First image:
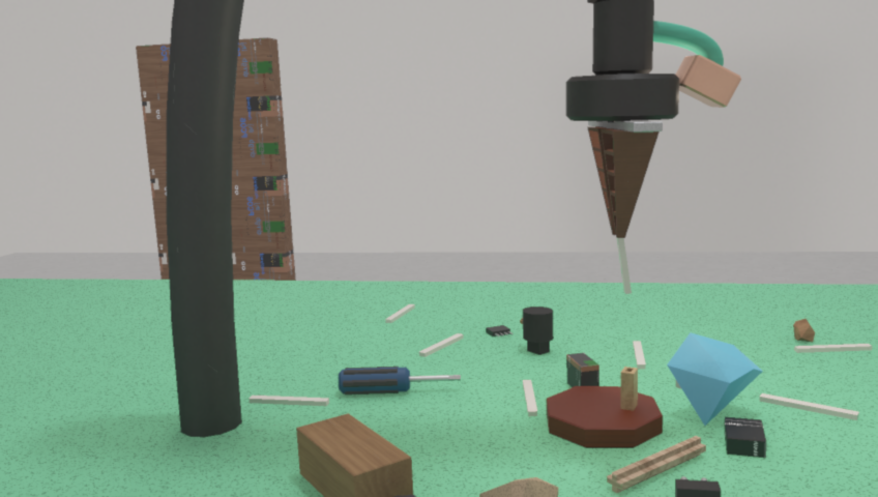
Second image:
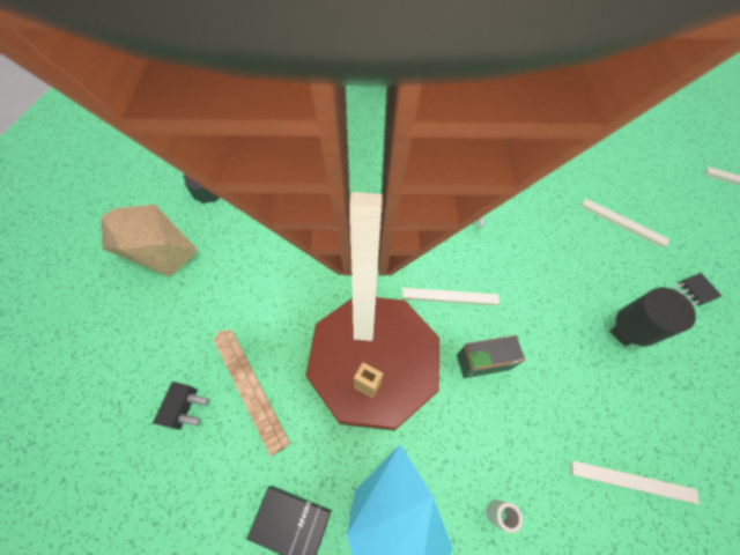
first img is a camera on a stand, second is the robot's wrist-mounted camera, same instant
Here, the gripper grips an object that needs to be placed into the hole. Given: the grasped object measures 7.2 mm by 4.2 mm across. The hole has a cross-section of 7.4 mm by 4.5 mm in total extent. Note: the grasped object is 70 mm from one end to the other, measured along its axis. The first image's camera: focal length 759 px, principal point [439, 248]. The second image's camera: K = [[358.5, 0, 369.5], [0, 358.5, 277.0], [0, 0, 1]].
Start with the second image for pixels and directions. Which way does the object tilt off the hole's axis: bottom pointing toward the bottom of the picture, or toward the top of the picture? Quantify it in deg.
down, 8°
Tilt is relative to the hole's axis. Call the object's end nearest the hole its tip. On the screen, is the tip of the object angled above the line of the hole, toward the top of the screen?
No
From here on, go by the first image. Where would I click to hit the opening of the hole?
[629, 369]
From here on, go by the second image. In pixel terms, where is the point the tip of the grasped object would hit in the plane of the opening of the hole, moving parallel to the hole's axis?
[362, 371]
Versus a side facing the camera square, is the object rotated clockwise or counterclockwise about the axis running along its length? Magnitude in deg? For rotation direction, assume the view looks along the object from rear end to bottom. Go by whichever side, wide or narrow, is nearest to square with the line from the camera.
clockwise, 4°
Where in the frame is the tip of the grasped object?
[363, 334]
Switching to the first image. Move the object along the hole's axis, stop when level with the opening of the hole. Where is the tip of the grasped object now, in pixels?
[627, 371]
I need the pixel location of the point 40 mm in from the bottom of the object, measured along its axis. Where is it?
[620, 239]
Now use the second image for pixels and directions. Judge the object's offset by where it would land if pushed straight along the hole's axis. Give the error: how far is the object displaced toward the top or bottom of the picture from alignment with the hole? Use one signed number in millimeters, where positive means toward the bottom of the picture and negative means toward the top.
-2.2 mm
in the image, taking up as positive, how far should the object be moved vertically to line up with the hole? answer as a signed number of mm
-2.2 mm
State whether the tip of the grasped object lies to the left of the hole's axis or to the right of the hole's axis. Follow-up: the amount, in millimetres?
left, 3.1 mm
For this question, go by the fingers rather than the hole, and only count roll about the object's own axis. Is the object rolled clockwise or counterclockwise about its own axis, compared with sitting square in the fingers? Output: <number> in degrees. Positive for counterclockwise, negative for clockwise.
-5
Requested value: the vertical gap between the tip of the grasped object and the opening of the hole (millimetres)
60.2 mm
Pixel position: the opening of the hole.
[368, 375]
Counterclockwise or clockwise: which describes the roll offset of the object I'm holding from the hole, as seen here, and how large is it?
Counterclockwise, 24°.
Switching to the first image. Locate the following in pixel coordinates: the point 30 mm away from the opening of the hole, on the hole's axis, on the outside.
[629, 331]
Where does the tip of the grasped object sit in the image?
[627, 292]
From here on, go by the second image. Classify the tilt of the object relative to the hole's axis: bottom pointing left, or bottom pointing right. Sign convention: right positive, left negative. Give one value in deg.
0
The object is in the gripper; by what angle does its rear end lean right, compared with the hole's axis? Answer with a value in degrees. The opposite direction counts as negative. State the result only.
0
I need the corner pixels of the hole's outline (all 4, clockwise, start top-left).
[364, 368], [376, 375], [372, 382], [360, 375]
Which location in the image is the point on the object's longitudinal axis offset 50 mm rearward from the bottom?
[365, 253]
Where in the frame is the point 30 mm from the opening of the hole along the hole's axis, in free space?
[369, 360]
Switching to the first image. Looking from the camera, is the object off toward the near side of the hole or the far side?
Near side
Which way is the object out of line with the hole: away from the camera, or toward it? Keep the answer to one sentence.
It is out of line toward the camera.
